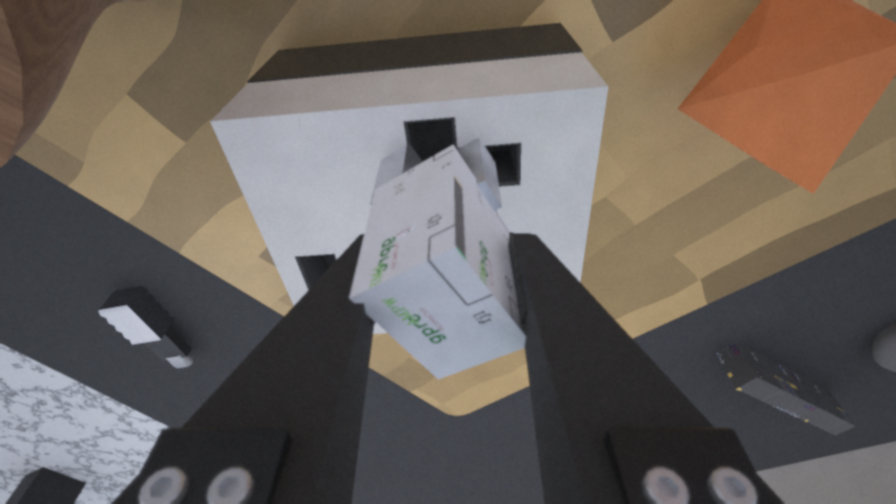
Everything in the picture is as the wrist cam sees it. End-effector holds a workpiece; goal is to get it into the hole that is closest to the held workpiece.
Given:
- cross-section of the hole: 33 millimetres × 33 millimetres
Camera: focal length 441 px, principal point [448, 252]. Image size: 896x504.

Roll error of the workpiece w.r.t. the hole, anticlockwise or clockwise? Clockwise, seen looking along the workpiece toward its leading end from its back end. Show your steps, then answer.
Across its leading end, its midline runs from [410, 190] to [484, 149]
Matched to the hole, that would run from [402, 174] to [490, 167]
So it's rolled about 27° anticlockwise
Final answer: anticlockwise

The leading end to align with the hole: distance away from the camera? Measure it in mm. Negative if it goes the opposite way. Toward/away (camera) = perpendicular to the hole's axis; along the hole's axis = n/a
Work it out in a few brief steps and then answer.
Leading end at [446, 170], hole at [465, 168]
Gap along the axis ≈ 0.6 mm
Pushed straight in, it lands at [446, 169]
Its miss has a component of 0.3 px further from the camera
Scale that way ≈ 2.78 px/mm
Offset = 0.3 / 2.78 = 0.1 mm
Final answer: -0.1

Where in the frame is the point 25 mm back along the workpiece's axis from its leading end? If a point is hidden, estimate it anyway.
[446, 216]

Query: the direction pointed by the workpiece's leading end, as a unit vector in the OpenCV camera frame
[0.00, -0.64, 0.77]

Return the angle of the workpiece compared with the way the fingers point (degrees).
0

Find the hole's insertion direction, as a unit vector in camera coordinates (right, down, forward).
[0.00, -0.64, 0.77]

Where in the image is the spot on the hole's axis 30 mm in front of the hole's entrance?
[469, 224]
